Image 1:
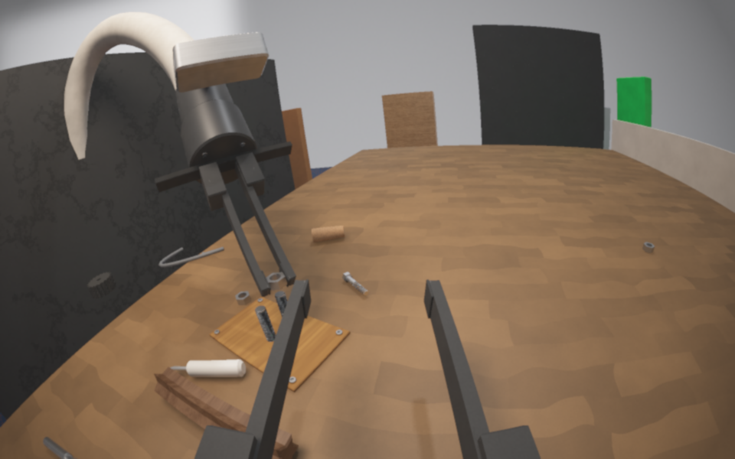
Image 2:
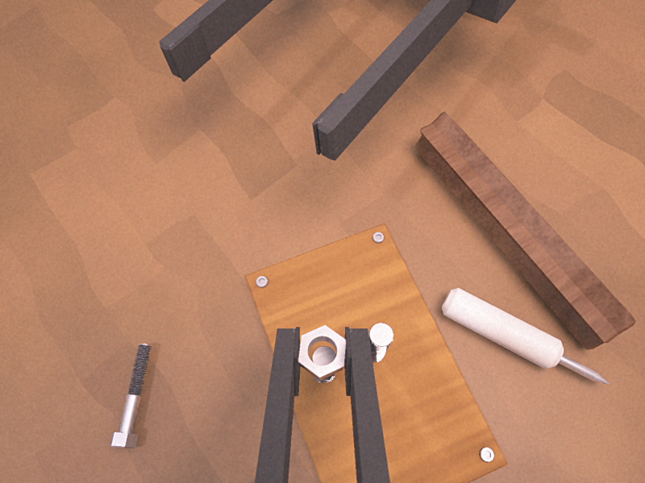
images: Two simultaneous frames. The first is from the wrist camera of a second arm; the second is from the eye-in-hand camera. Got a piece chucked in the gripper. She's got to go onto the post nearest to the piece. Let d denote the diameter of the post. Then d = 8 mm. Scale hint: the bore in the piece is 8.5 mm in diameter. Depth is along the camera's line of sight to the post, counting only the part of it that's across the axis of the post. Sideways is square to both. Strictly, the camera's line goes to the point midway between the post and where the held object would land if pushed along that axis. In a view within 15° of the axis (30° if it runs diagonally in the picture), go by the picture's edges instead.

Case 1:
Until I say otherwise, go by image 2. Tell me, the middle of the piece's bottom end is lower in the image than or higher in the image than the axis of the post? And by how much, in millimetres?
lower, 0.5 mm
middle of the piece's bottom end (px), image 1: (277, 285)
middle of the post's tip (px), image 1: (279, 293)
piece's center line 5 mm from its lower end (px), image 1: (275, 279)
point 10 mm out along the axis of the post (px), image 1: (276, 282)
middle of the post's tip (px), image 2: (324, 358)
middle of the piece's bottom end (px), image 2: (322, 355)
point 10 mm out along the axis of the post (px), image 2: (324, 351)
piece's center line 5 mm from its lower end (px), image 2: (322, 351)
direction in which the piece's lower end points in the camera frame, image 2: [0.00, 0.40, 0.92]
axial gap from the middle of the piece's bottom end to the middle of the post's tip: 6.9 mm
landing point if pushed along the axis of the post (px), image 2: (322, 359)
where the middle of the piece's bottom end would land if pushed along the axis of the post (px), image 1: (280, 293)
